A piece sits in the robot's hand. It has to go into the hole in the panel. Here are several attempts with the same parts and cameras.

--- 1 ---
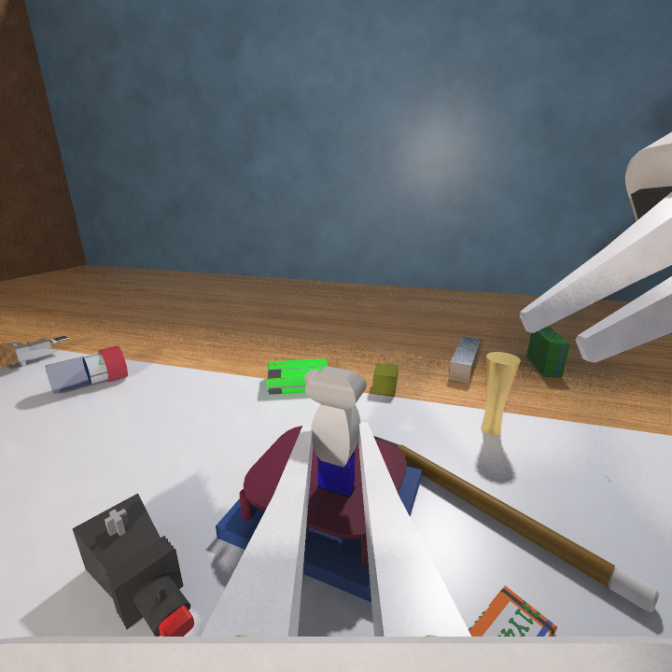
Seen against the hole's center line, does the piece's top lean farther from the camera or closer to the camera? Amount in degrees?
0°
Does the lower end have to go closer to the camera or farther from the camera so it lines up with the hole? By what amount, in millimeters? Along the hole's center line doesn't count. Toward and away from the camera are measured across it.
farther, 0.1 mm
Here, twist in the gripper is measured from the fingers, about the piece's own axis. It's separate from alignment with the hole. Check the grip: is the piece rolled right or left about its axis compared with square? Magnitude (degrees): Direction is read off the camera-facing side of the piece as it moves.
left, 23°

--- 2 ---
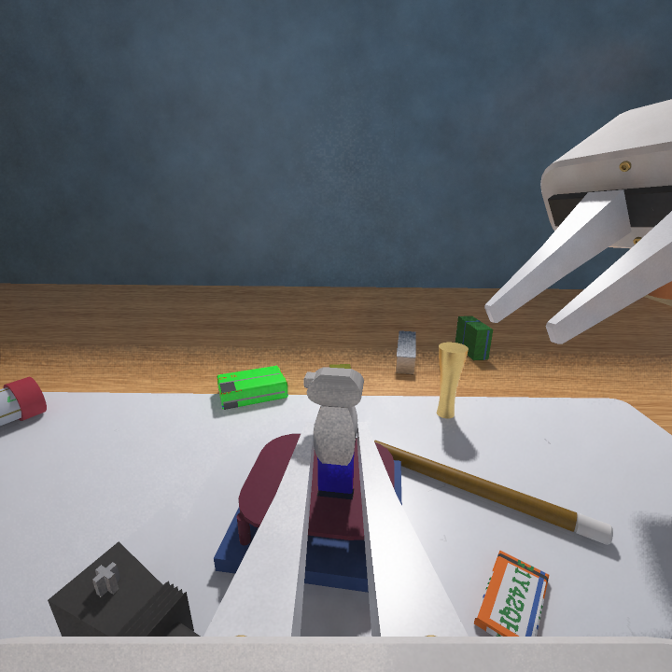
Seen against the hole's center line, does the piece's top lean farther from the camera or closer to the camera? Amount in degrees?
0°
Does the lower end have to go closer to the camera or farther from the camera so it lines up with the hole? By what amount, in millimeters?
closer, 0.1 mm
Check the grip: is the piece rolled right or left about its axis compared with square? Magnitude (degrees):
left, 8°

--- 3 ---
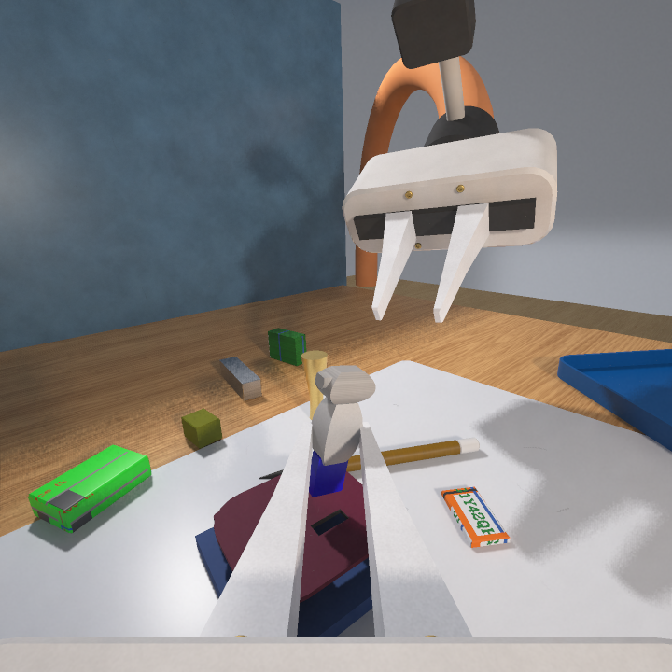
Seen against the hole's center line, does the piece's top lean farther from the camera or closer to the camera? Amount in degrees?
farther, 3°
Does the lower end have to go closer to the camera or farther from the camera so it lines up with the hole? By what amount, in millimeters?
closer, 5.4 mm
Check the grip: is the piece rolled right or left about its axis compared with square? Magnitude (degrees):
right, 30°

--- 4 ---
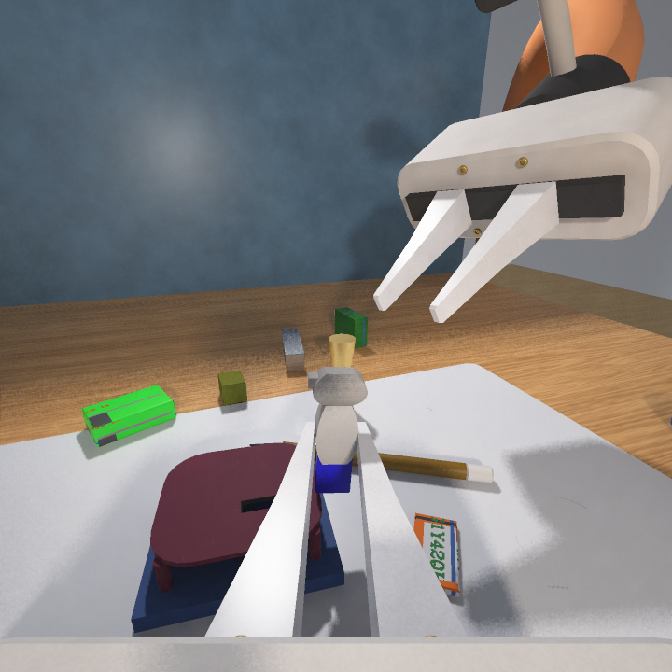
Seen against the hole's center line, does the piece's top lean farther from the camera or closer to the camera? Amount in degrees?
farther, 2°
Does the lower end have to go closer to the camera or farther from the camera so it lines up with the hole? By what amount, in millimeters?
closer, 2.2 mm
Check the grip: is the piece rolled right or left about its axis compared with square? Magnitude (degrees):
right, 5°

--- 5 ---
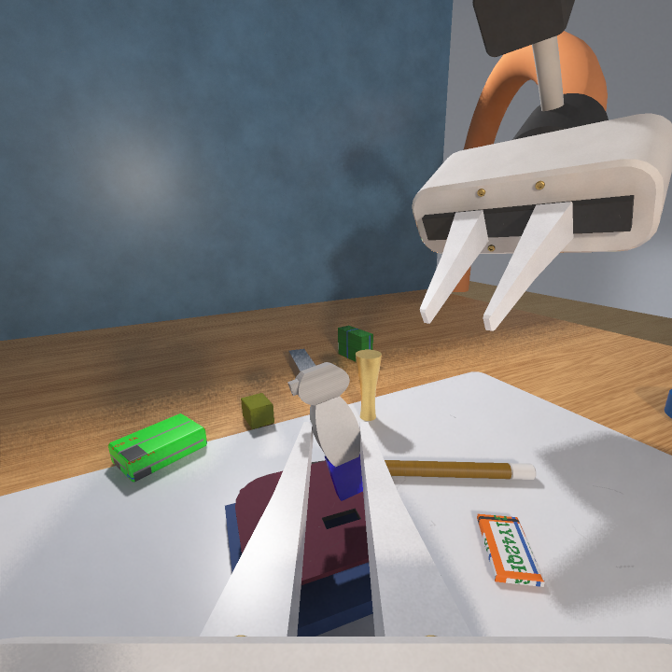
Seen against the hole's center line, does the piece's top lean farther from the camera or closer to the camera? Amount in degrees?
farther, 8°
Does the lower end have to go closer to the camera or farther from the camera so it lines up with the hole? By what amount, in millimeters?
closer, 3.1 mm
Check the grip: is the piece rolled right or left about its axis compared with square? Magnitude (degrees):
right, 17°

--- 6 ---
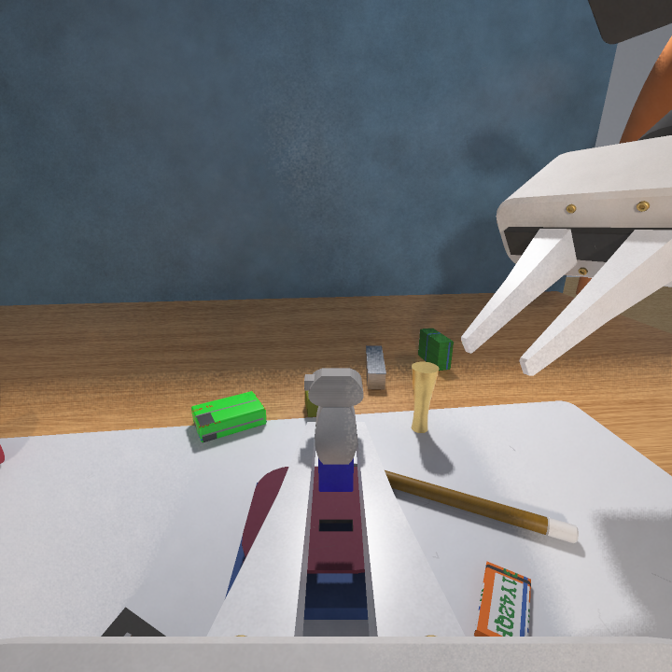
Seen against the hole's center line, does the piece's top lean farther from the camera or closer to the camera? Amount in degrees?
0°
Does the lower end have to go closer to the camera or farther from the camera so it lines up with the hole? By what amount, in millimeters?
0.0 mm
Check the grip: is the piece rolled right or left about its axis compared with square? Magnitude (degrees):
0°
